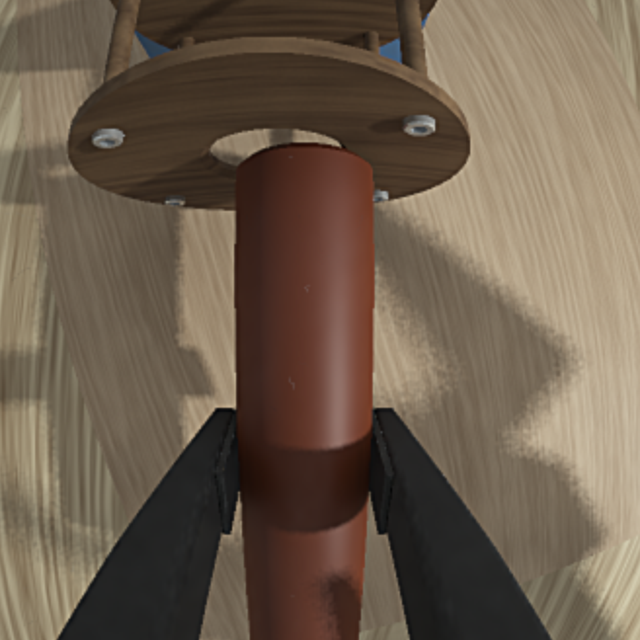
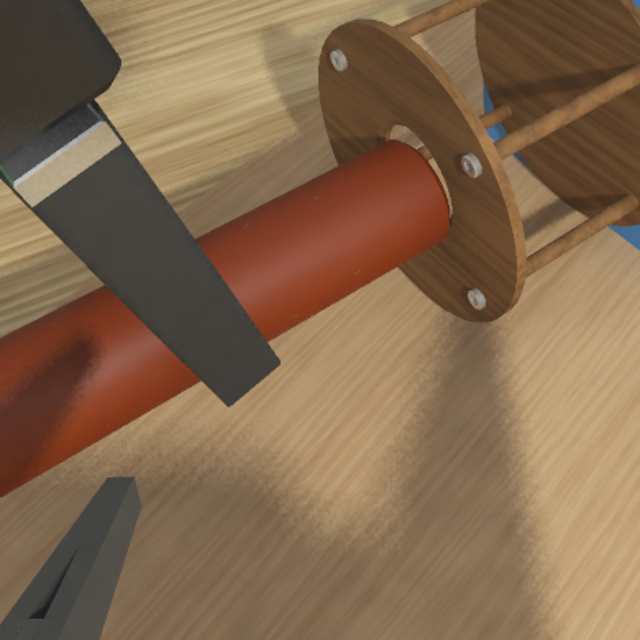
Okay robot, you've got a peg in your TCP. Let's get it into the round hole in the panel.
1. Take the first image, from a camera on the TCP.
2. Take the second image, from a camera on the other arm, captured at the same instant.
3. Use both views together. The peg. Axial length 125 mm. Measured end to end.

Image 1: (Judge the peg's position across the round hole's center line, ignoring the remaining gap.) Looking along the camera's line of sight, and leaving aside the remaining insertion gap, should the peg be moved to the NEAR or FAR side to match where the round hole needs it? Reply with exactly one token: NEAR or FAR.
FAR
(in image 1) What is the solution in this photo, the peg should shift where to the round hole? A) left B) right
A
